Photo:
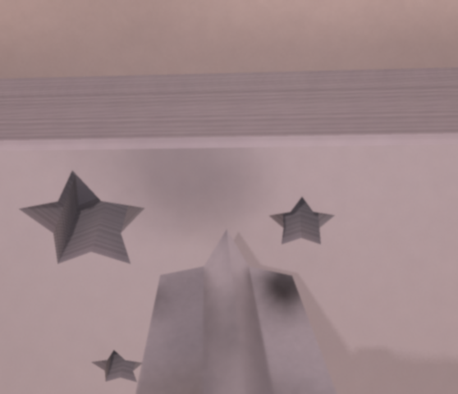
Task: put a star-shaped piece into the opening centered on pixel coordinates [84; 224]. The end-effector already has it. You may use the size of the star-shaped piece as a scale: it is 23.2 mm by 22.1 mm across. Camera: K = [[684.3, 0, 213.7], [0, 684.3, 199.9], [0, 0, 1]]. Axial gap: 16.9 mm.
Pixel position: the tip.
(225, 295)
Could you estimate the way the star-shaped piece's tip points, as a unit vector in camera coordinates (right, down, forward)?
[-0.01, -0.21, 0.98]
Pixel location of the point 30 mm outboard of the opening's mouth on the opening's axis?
(45, 342)
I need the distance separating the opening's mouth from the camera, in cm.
13.8 cm
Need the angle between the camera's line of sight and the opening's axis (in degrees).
42
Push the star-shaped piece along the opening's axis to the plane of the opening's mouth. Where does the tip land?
(230, 233)
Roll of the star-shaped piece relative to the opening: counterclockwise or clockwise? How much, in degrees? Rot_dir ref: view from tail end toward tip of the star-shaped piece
3° clockwise
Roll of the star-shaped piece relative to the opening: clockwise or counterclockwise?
clockwise
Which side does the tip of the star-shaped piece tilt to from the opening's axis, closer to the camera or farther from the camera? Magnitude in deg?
26° farther
